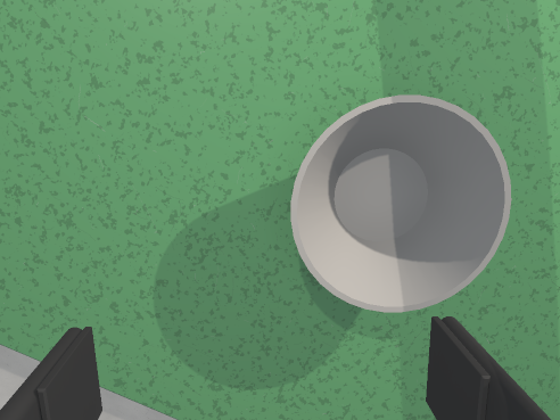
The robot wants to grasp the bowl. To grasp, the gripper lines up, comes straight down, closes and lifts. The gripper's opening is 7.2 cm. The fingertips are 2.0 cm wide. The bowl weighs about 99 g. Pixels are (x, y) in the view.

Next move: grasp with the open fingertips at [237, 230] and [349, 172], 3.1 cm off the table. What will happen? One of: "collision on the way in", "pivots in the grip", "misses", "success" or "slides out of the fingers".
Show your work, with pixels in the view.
Way in: clear.
The fingers overlap it by 1.8 cm from their tips.
Width at the pads: 2.1 cm
Once gripped, the pads press on it about 20° from head-on.
Weight: about 99 g
Center of mass: [388, 201], 5.2 cm horizontally from the middle of where it's gripped
That's more twist than the pads can resist.
Answer: pivots in the grip
